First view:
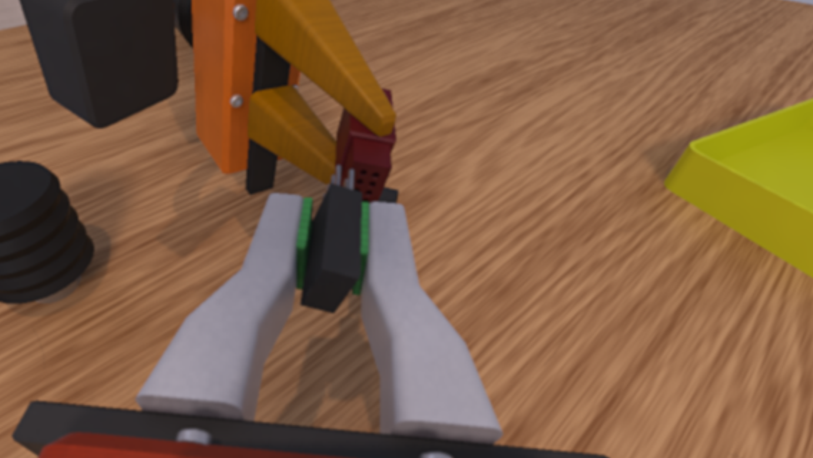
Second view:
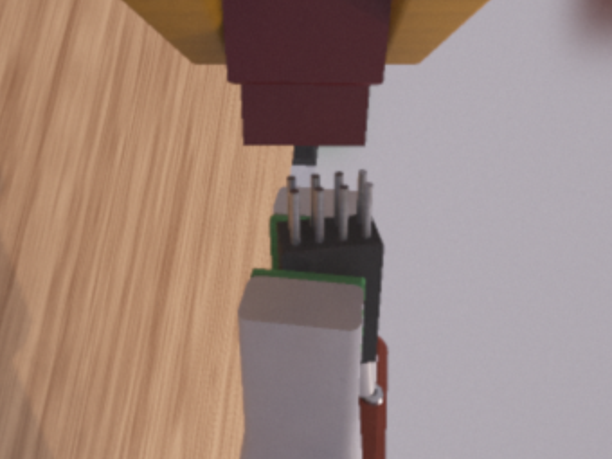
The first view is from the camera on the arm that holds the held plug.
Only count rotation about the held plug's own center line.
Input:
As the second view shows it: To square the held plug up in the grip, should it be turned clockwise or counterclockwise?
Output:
Clockwise
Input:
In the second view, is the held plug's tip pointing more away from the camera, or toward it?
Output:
Toward
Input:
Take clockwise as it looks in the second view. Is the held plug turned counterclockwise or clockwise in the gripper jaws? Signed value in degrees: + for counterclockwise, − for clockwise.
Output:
17
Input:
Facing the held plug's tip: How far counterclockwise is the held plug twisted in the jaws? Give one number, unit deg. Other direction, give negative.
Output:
17
